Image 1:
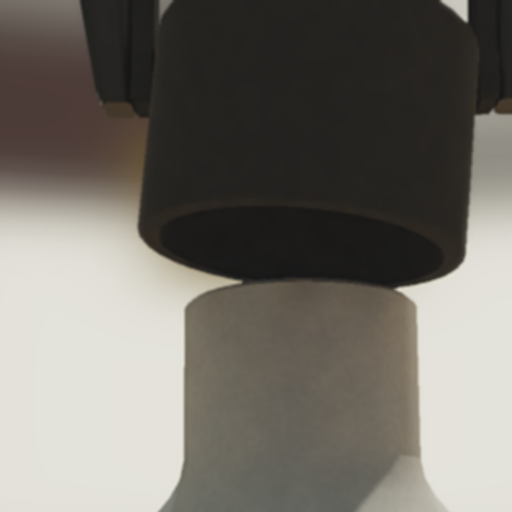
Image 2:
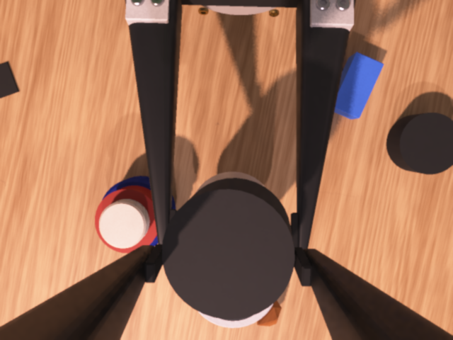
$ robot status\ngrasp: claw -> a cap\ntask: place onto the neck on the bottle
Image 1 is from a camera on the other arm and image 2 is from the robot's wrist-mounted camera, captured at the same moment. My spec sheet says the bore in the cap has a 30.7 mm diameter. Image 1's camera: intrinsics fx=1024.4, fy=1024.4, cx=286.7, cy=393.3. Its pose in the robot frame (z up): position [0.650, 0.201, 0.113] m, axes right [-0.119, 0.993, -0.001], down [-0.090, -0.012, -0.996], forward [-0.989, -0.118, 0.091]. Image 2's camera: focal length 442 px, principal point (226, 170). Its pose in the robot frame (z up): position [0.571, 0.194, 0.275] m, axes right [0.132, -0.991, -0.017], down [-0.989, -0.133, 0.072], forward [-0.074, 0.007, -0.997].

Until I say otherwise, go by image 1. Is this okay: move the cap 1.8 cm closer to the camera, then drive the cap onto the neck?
No. That move goes the wrong way. Swing the cap's rear end 5° left, pivoting on its leading end. Move the cap 1.8 cm farther from the camera. Then guide it straight on.
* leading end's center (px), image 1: (300, 251)
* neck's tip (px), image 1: (300, 307)
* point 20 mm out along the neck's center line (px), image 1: (299, 154)
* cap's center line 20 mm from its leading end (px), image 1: (315, 76)
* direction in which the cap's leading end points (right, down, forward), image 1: [-0.08, 0.99, -0.13]
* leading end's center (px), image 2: (234, 233)
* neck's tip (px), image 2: (233, 286)
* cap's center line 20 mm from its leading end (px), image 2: (228, 252)
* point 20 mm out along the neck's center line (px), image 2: (233, 314)
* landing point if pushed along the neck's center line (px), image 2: (234, 231)
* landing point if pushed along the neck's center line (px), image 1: (300, 267)

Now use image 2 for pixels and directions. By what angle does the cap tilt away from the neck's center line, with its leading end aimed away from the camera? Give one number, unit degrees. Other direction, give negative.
1

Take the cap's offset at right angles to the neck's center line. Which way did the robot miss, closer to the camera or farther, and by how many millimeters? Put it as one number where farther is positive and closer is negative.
-18 mm

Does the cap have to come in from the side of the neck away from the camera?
No
